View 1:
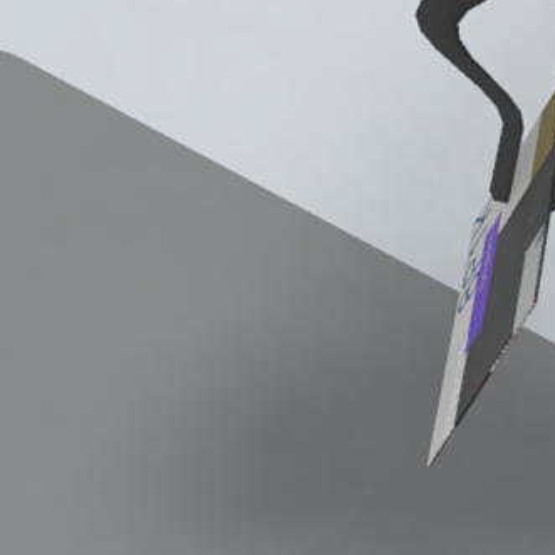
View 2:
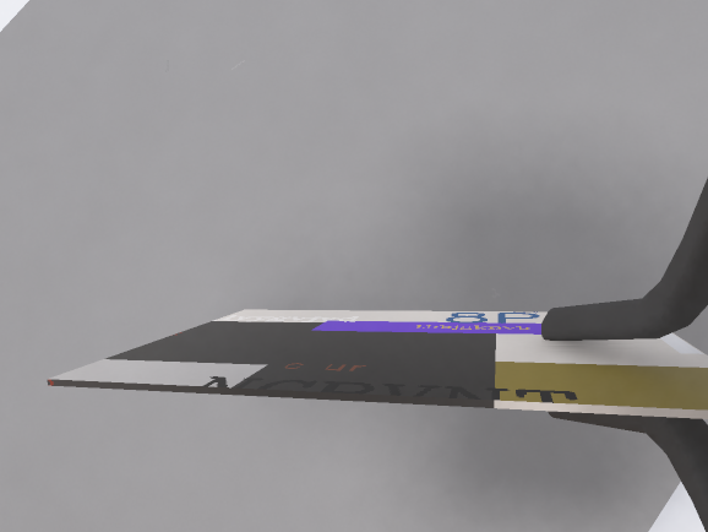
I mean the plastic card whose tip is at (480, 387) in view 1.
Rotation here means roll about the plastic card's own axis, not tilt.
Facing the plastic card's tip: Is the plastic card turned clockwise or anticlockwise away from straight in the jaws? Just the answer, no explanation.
clockwise
